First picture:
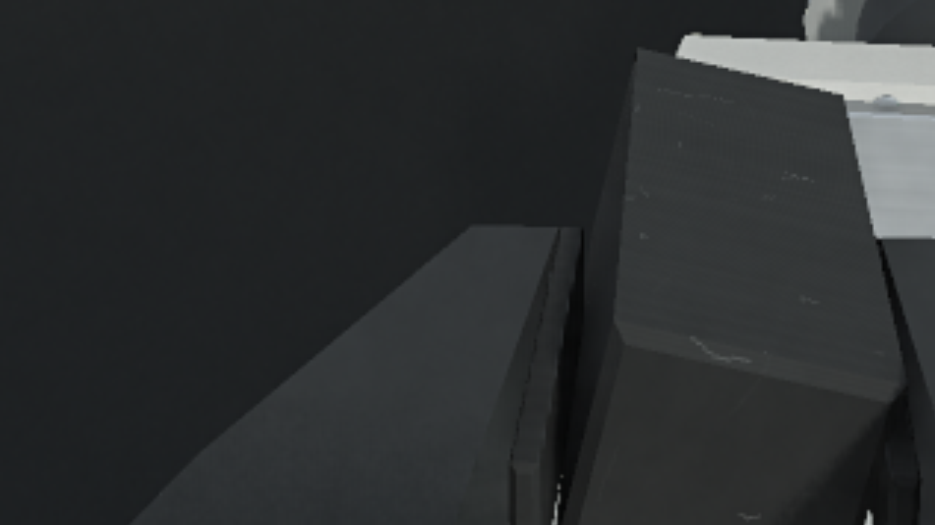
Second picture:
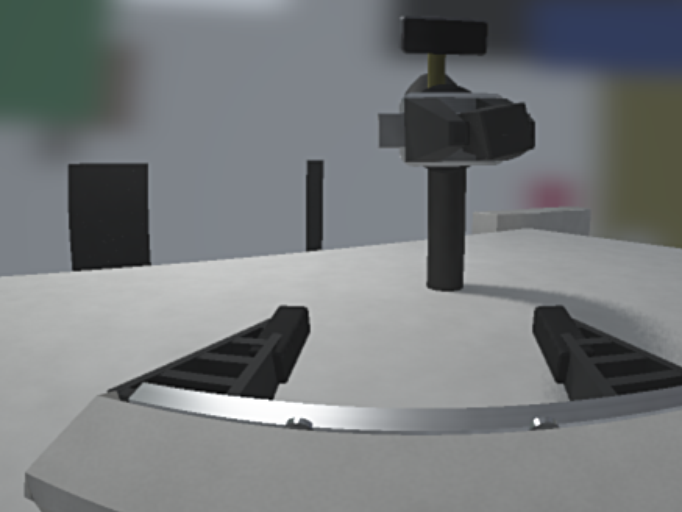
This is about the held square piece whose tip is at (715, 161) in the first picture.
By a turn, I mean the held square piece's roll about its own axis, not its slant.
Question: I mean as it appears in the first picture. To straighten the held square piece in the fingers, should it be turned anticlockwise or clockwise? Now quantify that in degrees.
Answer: 12.7 deg anticlockwise
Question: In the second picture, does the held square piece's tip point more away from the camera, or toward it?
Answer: toward
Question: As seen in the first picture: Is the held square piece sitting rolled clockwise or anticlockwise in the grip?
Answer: clockwise
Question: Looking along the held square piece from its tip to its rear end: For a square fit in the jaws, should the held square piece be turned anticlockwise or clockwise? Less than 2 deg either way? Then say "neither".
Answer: clockwise
